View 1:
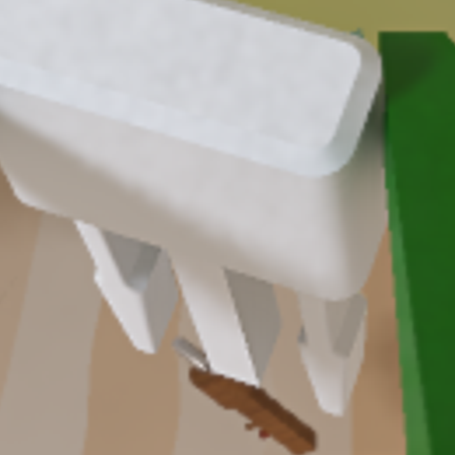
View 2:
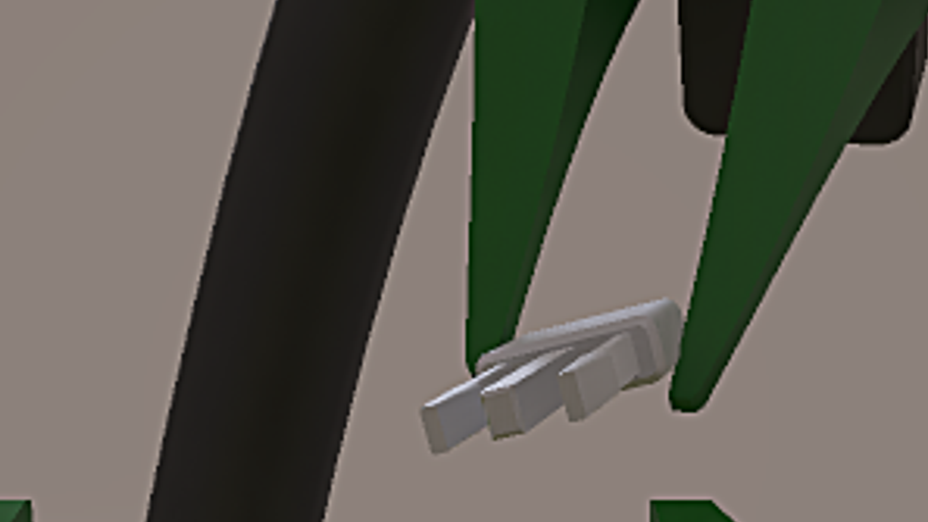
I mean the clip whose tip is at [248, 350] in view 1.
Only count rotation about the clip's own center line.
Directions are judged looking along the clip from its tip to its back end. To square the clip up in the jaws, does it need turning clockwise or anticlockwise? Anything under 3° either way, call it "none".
clockwise

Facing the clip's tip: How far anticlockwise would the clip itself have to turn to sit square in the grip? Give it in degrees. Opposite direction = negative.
-19

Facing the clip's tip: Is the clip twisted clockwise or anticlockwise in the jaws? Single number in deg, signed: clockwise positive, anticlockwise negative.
-19
